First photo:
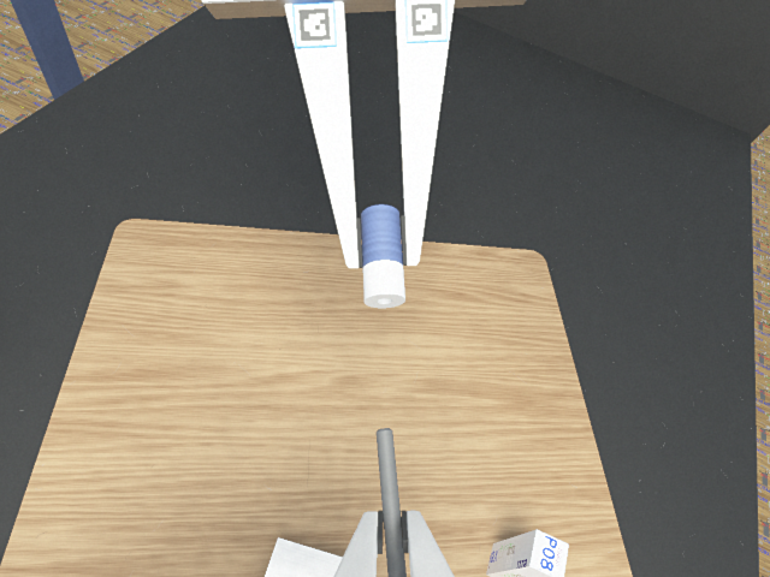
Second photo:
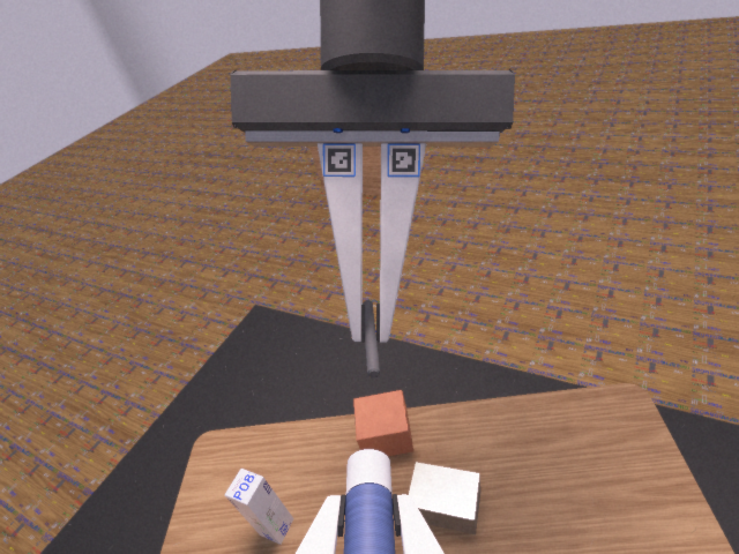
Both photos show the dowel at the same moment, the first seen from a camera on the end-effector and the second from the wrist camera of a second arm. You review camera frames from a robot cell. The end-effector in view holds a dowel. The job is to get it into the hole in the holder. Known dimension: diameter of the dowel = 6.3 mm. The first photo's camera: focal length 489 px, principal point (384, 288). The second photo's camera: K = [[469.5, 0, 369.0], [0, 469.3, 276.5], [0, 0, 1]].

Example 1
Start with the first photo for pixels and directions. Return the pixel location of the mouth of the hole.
(384, 301)
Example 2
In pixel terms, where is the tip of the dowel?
(384, 428)
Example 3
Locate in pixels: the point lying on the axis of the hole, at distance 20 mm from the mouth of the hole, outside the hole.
(387, 347)
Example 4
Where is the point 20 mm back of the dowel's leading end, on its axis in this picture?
(389, 485)
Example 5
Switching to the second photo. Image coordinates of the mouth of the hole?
(368, 464)
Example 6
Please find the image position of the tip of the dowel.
(373, 374)
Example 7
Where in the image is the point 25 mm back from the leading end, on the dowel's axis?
(371, 343)
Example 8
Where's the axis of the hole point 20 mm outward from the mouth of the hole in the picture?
(368, 426)
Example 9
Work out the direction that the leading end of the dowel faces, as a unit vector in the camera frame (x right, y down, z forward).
[0.05, 0.49, -0.87]
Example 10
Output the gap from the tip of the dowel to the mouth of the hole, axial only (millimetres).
52
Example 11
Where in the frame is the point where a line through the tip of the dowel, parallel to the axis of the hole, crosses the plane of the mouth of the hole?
(375, 461)
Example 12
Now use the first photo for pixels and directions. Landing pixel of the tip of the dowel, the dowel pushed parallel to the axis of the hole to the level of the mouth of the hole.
(377, 300)
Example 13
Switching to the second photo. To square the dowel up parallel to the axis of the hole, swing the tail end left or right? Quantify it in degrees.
2° right
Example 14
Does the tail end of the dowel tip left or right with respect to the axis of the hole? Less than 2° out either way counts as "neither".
Left
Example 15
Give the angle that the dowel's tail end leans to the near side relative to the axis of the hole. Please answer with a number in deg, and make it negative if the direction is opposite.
0
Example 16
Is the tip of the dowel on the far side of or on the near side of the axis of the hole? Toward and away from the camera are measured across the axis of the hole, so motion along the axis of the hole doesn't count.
Near side
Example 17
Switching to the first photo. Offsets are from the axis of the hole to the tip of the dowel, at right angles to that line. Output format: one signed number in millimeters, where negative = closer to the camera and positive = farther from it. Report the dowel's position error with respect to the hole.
-2
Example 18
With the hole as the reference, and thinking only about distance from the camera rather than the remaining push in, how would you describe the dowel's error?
Closer to the camera than the target
